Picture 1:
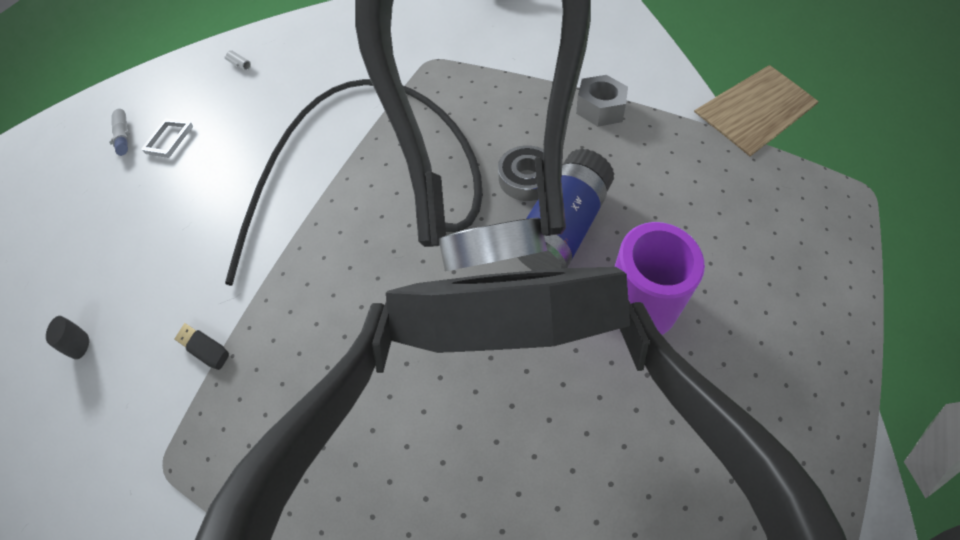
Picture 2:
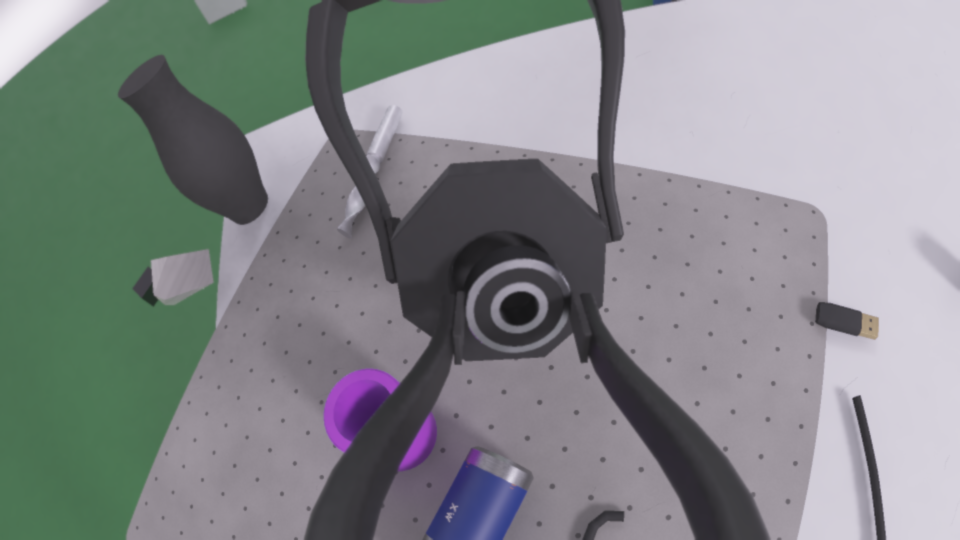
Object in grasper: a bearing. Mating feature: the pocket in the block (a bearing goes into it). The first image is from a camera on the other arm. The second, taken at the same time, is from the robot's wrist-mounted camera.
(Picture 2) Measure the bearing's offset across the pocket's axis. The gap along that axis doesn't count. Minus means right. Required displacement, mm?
4 mm

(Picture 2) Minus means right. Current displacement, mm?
-4 mm

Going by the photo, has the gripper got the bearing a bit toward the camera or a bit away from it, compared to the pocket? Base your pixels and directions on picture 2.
A bit away from the camera, 2 mm.

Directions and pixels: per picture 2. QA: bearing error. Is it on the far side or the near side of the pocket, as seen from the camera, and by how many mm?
Far side, 2 mm

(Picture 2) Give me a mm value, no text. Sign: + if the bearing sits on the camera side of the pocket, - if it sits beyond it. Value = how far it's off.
-2

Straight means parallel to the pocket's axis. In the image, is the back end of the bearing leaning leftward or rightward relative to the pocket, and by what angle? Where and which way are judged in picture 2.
Rightward, 6°

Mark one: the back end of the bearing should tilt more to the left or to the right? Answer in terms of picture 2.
left

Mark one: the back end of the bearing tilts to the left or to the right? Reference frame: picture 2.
right
